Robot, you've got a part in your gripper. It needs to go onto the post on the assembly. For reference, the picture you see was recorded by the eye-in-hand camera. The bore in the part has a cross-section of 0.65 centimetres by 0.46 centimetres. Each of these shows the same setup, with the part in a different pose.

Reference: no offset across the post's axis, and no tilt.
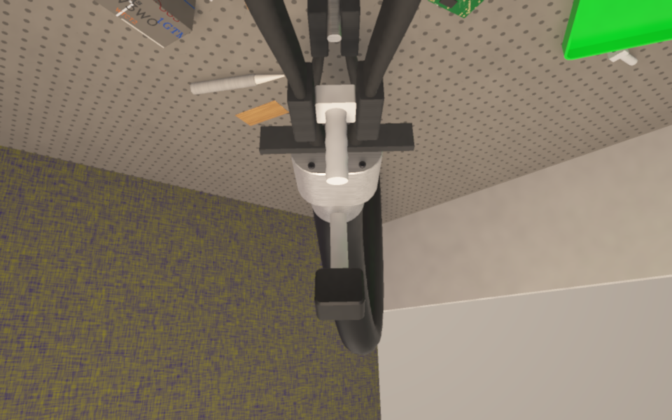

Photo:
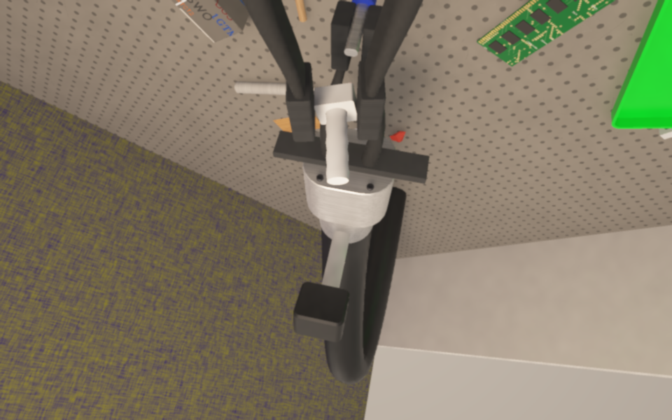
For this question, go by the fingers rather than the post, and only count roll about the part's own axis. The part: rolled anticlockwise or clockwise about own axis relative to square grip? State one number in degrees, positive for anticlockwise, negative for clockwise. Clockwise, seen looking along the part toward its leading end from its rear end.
+10.3

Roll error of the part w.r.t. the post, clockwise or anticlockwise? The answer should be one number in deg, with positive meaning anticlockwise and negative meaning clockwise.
+10.3

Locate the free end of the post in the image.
x=351, y=52

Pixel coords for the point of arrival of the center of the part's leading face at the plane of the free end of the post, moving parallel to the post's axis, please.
x=348, y=49
